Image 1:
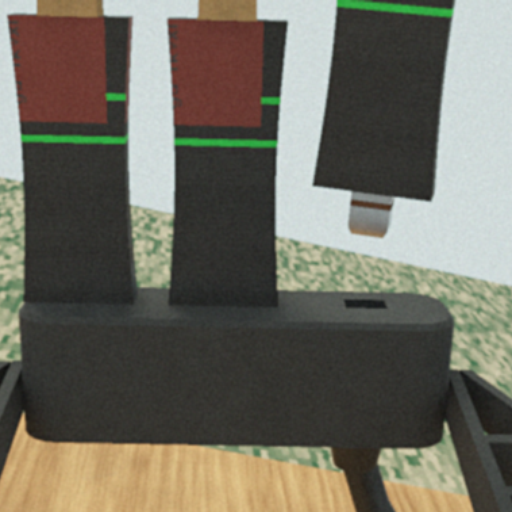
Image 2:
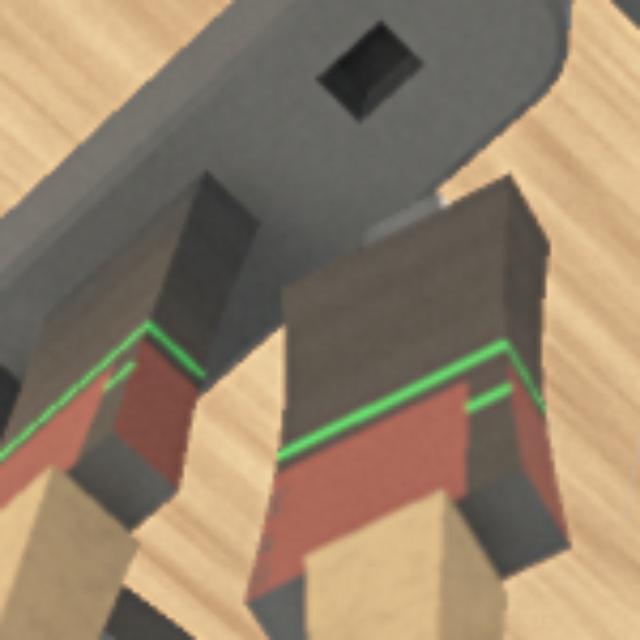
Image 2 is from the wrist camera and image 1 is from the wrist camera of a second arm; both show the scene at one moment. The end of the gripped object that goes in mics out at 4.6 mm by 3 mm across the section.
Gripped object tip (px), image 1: [368, 233]
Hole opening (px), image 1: [365, 303]
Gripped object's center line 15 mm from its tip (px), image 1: [384, 101]
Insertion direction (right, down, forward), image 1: [-0.02, 0.94, 0.34]
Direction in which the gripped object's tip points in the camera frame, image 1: [-0.07, 0.92, 0.37]
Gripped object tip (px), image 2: [416, 227]
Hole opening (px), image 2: [369, 72]
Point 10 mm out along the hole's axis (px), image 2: [353, 137]
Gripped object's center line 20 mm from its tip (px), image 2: [412, 389]
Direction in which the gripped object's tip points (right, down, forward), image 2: [-0.02, -0.49, 0.87]
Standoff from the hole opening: 10 mm
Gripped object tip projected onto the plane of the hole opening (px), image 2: [430, 156]
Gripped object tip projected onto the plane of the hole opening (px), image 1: [362, 319]
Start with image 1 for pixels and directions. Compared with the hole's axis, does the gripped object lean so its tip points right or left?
Left
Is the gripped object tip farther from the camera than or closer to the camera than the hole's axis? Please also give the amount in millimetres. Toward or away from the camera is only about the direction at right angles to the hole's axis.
6 mm closer
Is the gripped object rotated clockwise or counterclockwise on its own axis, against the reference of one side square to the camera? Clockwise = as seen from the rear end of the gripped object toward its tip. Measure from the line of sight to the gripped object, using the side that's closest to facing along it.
Clockwise
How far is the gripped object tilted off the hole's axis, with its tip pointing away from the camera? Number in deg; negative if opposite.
2
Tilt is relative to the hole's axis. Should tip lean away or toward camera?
toward
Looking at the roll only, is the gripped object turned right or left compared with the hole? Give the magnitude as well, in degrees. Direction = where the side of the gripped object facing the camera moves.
15° left
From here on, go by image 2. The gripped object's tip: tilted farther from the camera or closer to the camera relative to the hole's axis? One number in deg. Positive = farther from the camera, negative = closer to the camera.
1
